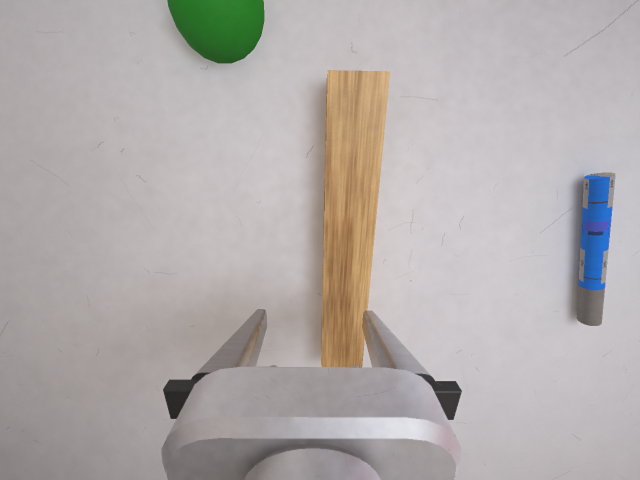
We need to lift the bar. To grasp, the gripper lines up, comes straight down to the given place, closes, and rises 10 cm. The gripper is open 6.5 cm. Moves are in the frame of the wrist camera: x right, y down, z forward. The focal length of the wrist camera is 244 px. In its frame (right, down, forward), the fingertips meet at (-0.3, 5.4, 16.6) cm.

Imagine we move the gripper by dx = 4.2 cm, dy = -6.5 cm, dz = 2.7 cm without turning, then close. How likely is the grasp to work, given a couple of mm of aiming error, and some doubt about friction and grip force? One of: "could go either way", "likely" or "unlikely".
unlikely

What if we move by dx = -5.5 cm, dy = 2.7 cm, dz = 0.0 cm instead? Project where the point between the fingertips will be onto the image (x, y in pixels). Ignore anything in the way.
(234, 358)

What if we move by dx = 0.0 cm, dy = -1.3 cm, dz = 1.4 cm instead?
(315, 294)

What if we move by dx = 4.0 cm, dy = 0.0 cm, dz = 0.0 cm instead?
(373, 318)

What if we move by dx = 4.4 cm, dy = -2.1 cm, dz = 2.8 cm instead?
(370, 280)

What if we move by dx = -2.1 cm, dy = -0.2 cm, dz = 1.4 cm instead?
(286, 309)

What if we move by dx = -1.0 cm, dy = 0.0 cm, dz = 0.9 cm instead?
(301, 314)
